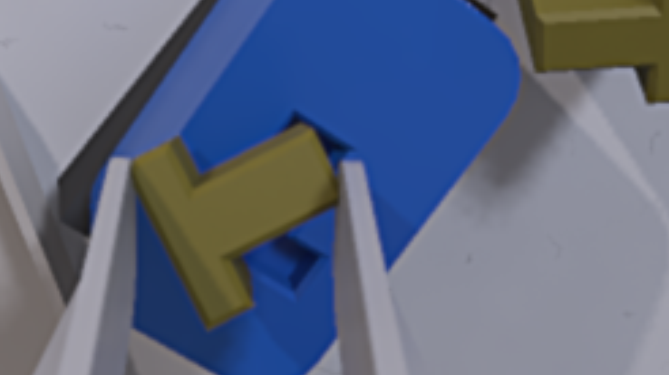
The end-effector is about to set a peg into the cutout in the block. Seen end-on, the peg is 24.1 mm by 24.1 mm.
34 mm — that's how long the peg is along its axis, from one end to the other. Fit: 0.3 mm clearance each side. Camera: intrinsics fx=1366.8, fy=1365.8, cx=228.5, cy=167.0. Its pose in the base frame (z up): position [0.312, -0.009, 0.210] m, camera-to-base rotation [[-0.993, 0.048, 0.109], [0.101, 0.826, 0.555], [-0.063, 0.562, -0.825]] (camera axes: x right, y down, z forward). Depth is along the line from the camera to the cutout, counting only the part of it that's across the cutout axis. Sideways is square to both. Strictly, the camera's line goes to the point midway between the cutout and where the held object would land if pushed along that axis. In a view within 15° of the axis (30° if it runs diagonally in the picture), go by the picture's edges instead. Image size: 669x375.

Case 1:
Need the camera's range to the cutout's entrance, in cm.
21.7 cm
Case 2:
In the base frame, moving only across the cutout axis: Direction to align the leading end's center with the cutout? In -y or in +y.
+y
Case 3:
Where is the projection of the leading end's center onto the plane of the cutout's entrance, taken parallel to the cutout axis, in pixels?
(241, 177)
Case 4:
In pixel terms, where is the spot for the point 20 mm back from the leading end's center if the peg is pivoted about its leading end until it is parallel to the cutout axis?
(263, 238)
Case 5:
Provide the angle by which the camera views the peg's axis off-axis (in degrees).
4
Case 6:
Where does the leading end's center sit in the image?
(245, 188)
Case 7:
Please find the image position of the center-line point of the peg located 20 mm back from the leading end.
(246, 198)
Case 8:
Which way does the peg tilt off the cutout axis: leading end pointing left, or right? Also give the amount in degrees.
1° right
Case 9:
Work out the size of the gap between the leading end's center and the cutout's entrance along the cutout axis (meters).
0.005
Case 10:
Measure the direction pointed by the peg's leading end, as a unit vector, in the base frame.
[0.10, 0.51, -0.85]
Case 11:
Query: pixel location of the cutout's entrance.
(277, 197)
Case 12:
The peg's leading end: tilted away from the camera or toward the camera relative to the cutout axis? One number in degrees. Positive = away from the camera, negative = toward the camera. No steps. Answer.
18
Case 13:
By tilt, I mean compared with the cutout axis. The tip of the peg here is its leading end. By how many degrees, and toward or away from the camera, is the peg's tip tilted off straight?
18 degrees, away from the camera.
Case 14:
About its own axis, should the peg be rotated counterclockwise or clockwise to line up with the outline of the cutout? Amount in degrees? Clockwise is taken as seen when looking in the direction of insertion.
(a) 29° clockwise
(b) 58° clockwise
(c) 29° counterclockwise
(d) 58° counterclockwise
c
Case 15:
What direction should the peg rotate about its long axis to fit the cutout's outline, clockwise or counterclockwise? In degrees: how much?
29° counterclockwise
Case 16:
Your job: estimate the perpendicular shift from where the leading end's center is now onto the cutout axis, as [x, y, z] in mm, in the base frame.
[-5.3, 4.3, -0.1]
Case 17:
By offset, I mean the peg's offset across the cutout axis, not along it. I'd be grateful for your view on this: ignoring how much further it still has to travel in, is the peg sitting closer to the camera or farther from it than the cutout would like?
closer
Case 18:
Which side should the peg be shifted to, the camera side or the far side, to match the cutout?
The far side, 5 mm.
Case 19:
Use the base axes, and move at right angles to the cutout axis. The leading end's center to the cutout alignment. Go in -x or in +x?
-x
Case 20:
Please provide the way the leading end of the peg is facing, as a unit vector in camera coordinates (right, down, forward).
[0.01, -0.05, 1.00]
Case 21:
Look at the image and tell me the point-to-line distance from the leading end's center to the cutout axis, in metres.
0.007
